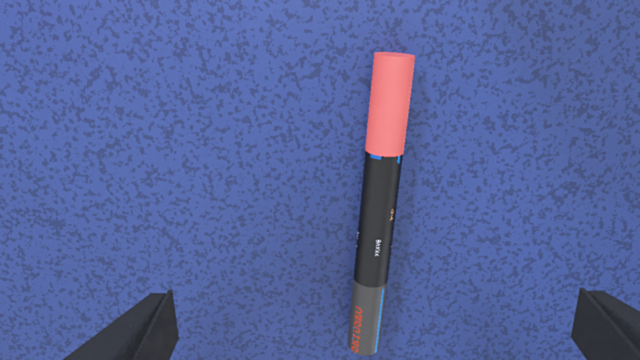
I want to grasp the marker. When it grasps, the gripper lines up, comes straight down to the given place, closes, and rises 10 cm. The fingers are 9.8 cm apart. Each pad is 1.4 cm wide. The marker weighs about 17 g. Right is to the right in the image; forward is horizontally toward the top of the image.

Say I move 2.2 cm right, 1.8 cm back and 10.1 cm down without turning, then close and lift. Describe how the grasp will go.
It's held firmly, and lifts cleanly.
